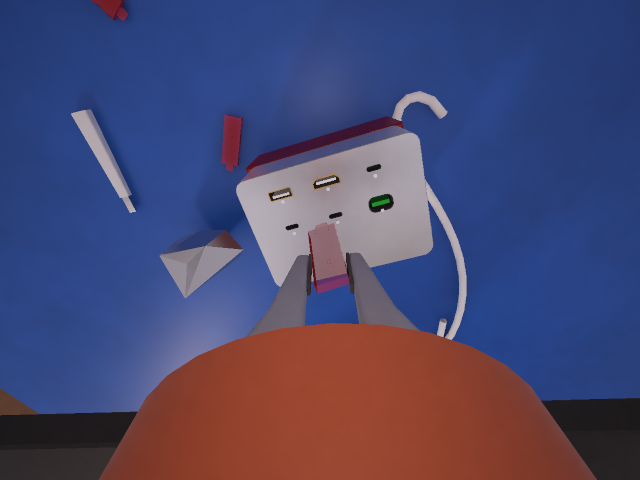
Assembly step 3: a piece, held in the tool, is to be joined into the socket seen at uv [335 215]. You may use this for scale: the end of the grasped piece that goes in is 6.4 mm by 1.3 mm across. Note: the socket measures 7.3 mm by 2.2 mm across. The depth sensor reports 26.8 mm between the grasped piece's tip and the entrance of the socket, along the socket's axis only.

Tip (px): (320, 224)
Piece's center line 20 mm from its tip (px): (325, 249)
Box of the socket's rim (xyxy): [329, 212, 342, 218]
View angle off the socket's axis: 22°
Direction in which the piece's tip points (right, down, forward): [-0.10, -0.57, 0.82]
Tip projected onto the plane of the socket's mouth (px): (321, 205)
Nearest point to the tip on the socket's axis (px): (338, 236)
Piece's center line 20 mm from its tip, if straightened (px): (320, 244)
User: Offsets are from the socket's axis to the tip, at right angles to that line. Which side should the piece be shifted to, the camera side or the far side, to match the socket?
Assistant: The far side, 7 mm.
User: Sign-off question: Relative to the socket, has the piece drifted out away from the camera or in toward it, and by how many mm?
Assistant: In toward the camera, 7 mm
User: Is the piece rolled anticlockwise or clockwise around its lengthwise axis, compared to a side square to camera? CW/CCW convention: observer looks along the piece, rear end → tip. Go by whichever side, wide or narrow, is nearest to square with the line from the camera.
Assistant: Anticlockwise
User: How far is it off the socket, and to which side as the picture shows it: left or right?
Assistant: 8 mm to the left
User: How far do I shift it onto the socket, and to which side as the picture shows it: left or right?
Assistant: 8 mm to the right
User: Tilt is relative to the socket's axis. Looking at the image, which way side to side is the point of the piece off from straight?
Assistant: Left
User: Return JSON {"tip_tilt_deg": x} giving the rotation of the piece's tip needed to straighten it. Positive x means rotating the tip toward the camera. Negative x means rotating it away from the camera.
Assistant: {"tip_tilt_deg": -8}
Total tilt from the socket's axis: 10°
